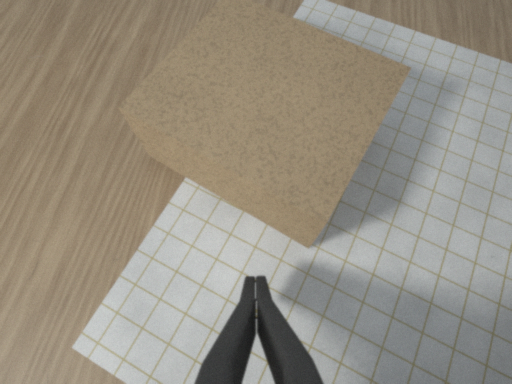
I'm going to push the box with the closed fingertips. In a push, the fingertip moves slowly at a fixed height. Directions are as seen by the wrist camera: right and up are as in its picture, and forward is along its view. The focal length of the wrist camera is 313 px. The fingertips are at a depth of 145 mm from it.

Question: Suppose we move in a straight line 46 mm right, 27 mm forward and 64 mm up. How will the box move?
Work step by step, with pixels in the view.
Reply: The push goes from [255, 293] to [340, 160].
In the view, it goes mostly up.
The center of mass is at [267, 115].
The push's line passes right of the center of mass.
Pushing up, right of the center of mass, turns it counterclockwise.
Answer: It slides, and turns counterclockwise by about 30° (seen from above).

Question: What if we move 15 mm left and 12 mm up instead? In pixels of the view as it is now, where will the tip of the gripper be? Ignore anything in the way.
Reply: [223, 267]
